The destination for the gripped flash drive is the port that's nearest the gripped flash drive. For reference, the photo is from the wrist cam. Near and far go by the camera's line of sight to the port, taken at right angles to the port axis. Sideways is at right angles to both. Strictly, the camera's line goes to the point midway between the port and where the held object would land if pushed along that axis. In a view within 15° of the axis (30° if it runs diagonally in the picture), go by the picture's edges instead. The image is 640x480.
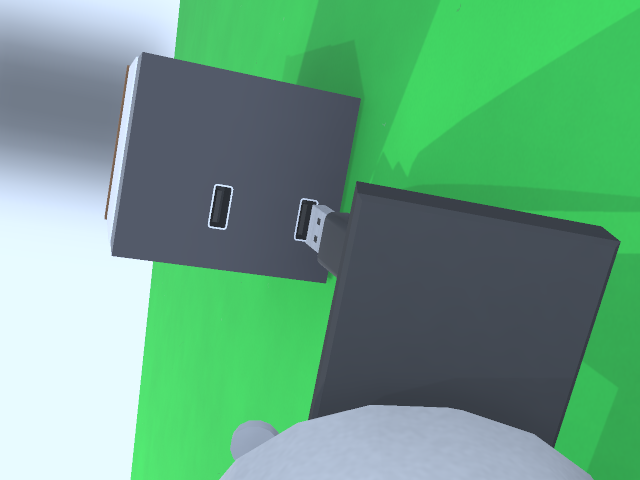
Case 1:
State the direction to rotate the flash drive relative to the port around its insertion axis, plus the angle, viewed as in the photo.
clockwise, 4°
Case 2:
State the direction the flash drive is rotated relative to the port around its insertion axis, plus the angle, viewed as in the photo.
counterclockwise, 4°
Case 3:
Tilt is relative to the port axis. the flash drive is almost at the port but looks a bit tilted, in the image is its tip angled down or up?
its tip is angled up.
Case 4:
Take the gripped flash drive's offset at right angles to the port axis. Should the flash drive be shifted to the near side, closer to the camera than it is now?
No
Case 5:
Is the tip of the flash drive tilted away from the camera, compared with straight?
No
